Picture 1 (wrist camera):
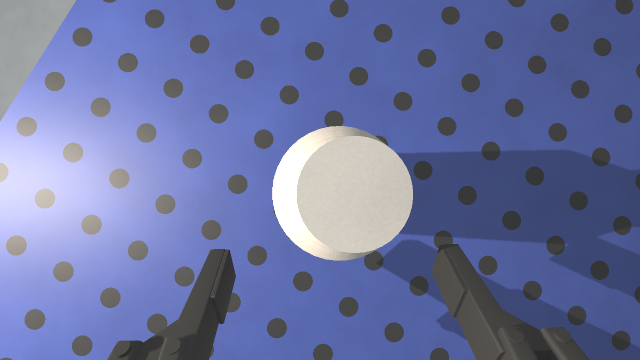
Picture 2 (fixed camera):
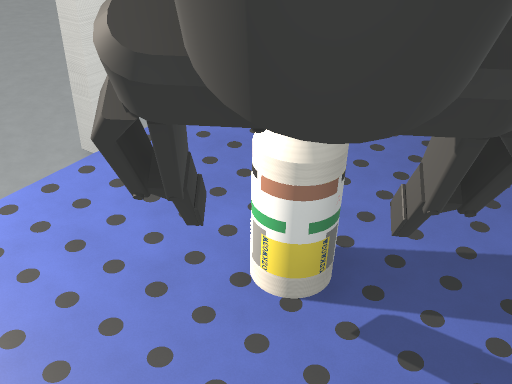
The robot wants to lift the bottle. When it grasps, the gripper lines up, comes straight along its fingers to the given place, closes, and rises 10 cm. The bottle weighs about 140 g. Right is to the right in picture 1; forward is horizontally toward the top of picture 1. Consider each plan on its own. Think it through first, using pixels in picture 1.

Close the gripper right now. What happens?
Open fingertips: [233, 262] and [435, 258]
Their height above the table: 6.2 cm
Way in: clear.
The fingers overlap it by 0.2 cm from their tips.
They meet a corner or a slope.
That's too steep for friction to hold.
Answer: It slips out as the fingers close.

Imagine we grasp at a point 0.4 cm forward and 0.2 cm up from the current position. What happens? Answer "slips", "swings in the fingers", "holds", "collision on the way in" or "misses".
Open fingertips: [232, 253] and [437, 249]
Their height above the table: 6.4 cm
Way in: clear.
The fingers overlap it by 0.9 cm from their tips.
They meet a corner or a slope.
That's too steep for friction to hold.
Answer: slips

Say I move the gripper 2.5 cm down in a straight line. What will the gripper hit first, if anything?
Path of the gripper's tip: [335, 260] to [331, 249]
Height above the table: 6.2 cm to 3.7 cm
Nothing is in the way.
Answer: Nothing

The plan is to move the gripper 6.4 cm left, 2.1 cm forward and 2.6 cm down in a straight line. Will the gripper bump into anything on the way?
Path of the gripper's tip: [335, 260] to [212, 210]
Height above the table: 6.2 cm to 3.6 cm
After 3.0 cm, a finger hits the bottle at [374, 223].
Answer: Yes

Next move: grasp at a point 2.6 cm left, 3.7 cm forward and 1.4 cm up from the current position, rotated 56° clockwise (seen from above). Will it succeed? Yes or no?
Open fingertips: [209, 84] and [338, 268]
Their height above the table: 7.6 cm
Way in: clear.
The fingers overlap it by 1.7 cm from their tips.
They only catch its edge, so the first finger pushes it aside.
Answer: No
